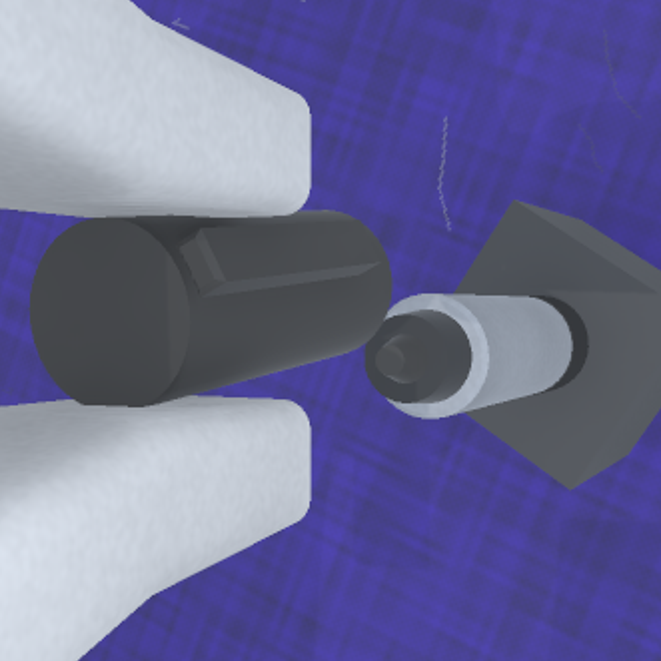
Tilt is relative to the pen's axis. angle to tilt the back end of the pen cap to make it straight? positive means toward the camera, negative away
+3°
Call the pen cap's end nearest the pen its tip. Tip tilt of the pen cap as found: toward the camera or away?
As found, the tip is tilted 3° toward the camera.
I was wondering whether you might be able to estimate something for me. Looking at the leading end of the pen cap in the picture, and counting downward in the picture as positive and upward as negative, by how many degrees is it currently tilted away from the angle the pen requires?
-5°
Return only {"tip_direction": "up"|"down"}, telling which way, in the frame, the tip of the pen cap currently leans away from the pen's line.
{"tip_direction": "up"}
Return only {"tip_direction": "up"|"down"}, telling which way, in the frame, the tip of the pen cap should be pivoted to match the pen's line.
{"tip_direction": "down"}
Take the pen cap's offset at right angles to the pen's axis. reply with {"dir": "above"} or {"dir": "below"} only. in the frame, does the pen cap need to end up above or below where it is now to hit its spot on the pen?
{"dir": "below"}
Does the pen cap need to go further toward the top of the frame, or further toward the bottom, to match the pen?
Further toward the bottom
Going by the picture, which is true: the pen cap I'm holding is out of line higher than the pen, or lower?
higher
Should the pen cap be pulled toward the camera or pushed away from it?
pulled
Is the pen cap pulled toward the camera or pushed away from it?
pushed
